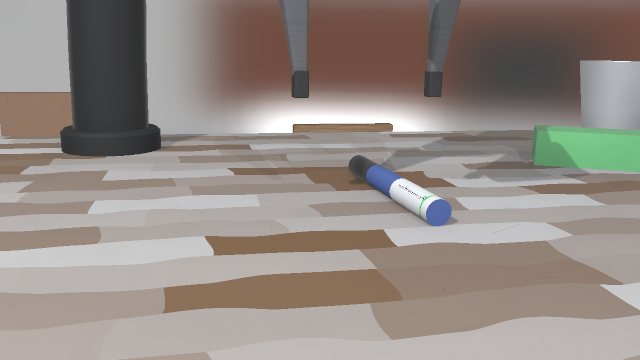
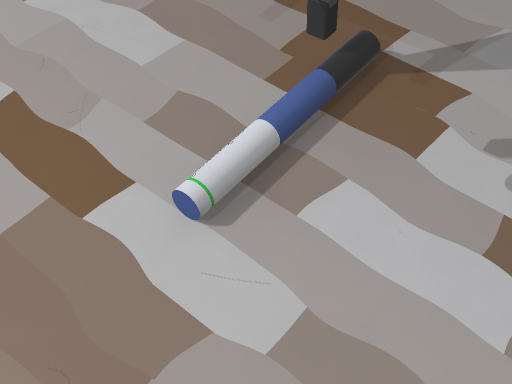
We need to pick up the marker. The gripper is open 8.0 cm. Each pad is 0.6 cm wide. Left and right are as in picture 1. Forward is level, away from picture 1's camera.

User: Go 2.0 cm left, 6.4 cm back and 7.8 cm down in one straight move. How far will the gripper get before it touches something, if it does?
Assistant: About 7.0 cm
